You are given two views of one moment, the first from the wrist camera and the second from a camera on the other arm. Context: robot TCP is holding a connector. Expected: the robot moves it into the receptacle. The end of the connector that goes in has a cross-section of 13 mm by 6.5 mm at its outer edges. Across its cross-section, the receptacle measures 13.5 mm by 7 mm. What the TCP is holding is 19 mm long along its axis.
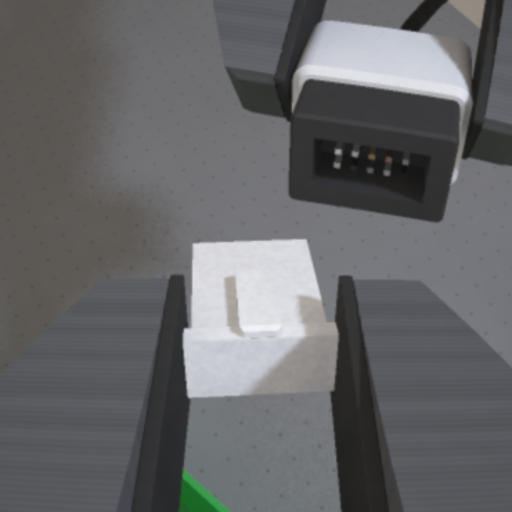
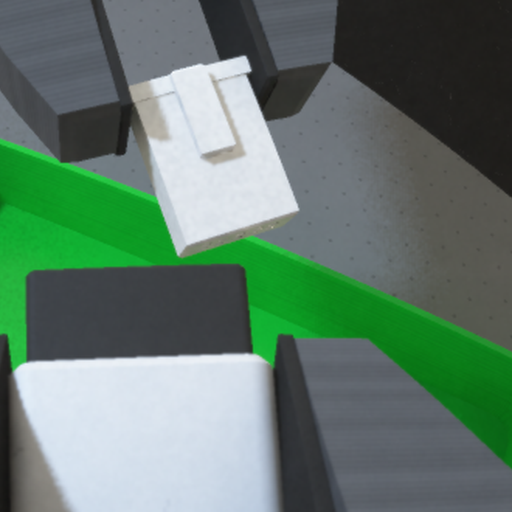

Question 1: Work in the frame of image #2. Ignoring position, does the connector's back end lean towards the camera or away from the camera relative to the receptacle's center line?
Towards
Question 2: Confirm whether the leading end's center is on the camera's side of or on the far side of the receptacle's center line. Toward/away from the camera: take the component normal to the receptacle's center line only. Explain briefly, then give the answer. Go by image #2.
Image #2: leading end at (238,236), receptacle at (134,290)
Image #1: leading end at (249,264), receptacle at (369,171)
Let g be the gap along the axis, d the offset away from image #2's camera, and s the offset to the right in image #2
s ≈ 10.9 mm
In image #2 it looks 5.5 mm out along the axis: 0.94 g - 0.35 d + 0.03 s = 5.5
In image #1 it looks 13.3 mm out along the axis: 0.59 g + 0.8 d - 0.05 s = 13.3
Solving: g = 9.4 mm, d = 10.4 mm
Final answer: Far side
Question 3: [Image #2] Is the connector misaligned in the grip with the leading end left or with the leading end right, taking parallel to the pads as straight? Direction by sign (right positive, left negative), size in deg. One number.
4
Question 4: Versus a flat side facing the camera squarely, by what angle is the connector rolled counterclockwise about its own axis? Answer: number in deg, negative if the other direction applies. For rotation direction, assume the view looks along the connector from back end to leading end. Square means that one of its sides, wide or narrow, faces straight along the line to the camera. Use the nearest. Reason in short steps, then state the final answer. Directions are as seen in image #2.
Across its leading end, its midline runs from (183,253) to (291,219)
Square to the camera, that would run from (183,256) to (294,216)
So it's rolled about 16° counterclockwise
Final answer: 16
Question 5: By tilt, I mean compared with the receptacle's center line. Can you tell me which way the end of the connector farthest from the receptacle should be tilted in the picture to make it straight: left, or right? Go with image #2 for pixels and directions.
Right
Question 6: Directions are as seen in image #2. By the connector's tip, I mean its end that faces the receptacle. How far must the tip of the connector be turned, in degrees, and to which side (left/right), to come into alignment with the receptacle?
15 degrees, left
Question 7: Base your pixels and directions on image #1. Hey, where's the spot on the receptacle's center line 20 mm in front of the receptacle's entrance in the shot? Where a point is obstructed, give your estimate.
(344,292)
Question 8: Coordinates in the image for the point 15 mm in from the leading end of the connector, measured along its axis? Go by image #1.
(258,342)
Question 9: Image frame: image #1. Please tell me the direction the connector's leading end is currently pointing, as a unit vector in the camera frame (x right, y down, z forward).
[-0.08, -0.58, 0.81]
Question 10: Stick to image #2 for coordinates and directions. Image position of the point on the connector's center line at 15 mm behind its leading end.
(192,113)
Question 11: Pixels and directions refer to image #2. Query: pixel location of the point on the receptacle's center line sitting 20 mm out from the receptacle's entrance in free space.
(125,111)
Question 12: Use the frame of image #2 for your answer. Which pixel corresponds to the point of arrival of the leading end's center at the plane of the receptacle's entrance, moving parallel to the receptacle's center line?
(246,317)
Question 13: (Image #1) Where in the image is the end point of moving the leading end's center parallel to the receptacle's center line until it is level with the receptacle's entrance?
(267,213)
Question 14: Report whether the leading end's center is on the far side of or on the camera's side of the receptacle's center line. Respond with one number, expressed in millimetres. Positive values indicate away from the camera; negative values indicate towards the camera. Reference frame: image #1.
10.8
